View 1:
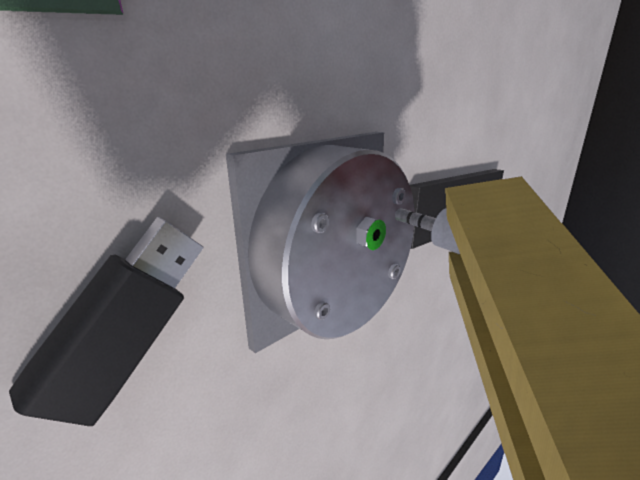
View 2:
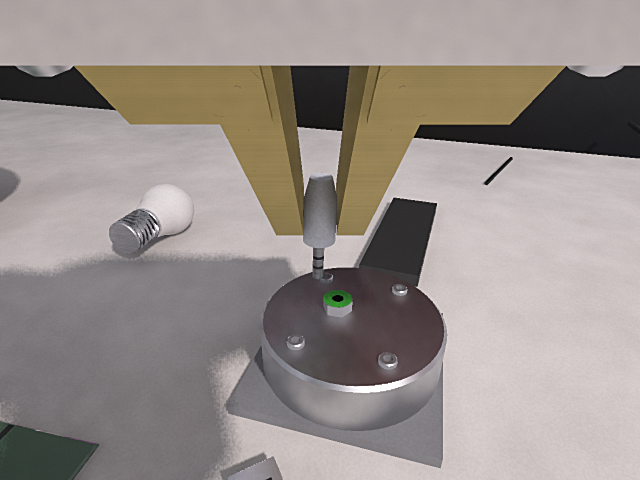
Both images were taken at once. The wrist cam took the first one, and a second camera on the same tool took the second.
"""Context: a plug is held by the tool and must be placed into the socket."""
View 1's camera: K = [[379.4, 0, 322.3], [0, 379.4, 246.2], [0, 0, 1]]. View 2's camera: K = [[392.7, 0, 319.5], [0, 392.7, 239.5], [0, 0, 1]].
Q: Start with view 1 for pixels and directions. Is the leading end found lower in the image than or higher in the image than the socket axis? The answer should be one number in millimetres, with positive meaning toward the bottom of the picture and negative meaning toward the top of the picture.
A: -7.5
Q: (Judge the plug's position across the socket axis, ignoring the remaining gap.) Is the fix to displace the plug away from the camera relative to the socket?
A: Yes
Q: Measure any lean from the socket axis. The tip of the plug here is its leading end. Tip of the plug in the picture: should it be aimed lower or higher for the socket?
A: lower
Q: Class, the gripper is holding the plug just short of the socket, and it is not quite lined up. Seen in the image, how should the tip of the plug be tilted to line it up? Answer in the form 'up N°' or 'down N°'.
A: down 2.1°
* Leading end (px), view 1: (397, 213)
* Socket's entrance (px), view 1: (376, 235)
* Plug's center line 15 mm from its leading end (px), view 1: (445, 228)
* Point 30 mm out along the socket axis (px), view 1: (474, 266)
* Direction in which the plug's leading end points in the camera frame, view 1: [-0.68, -0.31, 0.66]
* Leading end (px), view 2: (317, 277)
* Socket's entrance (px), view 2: (337, 298)
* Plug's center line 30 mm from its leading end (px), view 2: (320, 191)
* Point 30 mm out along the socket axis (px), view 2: (340, 214)
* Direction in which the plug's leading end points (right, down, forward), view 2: [-0.03, 0.87, 0.50]
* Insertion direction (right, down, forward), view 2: [-0.01, 0.88, 0.48]
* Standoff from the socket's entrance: 5.7 mm
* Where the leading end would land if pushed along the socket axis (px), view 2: (317, 291)
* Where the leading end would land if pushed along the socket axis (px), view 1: (381, 209)
